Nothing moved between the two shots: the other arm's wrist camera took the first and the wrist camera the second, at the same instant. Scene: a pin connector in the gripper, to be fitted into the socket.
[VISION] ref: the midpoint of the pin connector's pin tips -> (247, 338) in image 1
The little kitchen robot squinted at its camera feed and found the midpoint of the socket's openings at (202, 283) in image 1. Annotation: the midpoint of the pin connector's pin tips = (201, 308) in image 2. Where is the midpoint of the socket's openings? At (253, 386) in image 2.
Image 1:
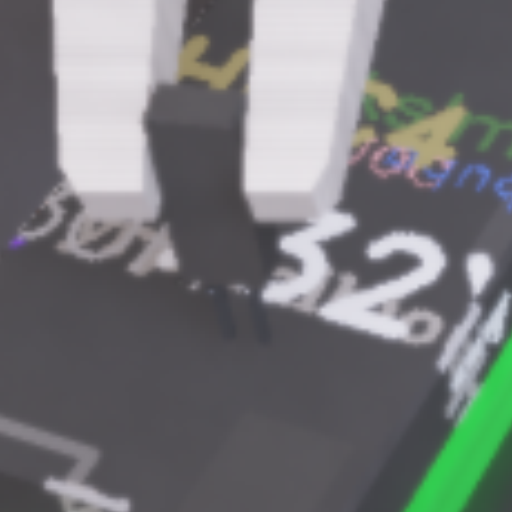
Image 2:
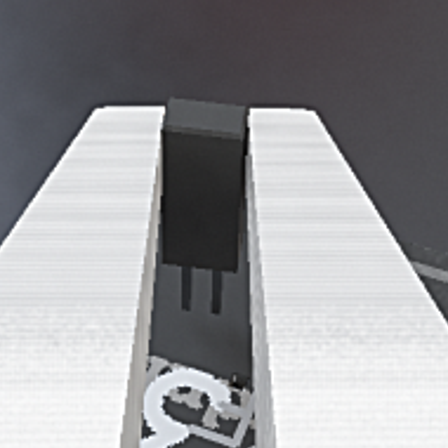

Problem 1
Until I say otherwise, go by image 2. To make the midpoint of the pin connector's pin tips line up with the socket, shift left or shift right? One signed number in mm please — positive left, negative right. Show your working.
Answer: Leading end at (201, 308), socket at (253, 386)
Gap along the axis ≈ 1.3 mm
Pushed straight in, it lands at (201, 319)
Its miss has a component of 54.7 px left
Scale that way ≈ 12.12 px/mm
Offset = 54.7 / 12.12 = 4.5 mm
=> -4.5
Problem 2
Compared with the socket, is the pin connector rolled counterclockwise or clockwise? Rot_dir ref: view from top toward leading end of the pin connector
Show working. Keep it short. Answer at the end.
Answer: Across its leading end, its midline runs from (182, 306) to (220, 311)
Matched to the socket, that would run from (183, 302) to (219, 314)
So it's rolled about 13° counterclockwise
=> Counterclockwise
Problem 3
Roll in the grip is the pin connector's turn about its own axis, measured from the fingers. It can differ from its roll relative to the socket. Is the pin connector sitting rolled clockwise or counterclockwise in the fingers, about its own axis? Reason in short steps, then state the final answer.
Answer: Across its leading end, its midline runs from (182, 306) to (220, 311)
Square in the fingers, that would run from (181, 308) to (221, 308)
So it's rolled about 9° clockwise
=> Clockwise
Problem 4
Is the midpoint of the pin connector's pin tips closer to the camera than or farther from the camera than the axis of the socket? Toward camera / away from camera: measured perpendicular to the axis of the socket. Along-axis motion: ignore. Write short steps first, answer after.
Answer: Image 2: leading end at (201, 308), socket at (253, 386)
Image 1: leading end at (247, 338), socket at (202, 283)
Let g be the gap along the axis, d the offset away from image 2's camera, and s the offset to the right in image 2
s ≈ -4.5 mm
In image 2 it looks 5.9 mm out along the axis: 0.58 g + 0.81 d + 0.03 s = 5.9
In image 1 it looks -4.4 mm out along the axis: 0.71 g - 0.66 d + 0.23 s = -4.4
Solving: g = 1.3 mm, d = 6.5 mm
=> Farther
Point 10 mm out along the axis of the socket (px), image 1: (178, 182)
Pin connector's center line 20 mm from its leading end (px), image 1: (199, 123)
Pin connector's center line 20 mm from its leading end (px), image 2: (205, 133)
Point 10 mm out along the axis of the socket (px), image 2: (258, 305)
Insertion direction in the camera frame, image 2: [-0.06, 0.82, 0.57]
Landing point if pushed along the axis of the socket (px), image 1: (250, 351)
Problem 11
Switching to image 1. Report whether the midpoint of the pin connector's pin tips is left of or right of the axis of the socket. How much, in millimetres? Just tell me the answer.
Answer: Right, 2.2 mm
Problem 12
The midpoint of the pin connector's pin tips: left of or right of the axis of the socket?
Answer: Right
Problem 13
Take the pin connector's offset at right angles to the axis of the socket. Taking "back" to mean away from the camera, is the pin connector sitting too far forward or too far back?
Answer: too far forward
